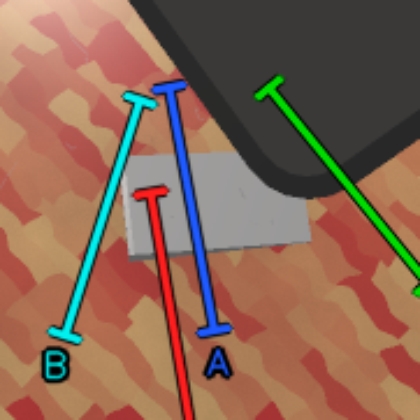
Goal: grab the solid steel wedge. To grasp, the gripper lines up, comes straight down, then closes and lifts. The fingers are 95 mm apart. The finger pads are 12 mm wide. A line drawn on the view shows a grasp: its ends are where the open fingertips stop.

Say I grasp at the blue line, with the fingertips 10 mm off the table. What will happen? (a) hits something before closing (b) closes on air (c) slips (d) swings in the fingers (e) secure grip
e
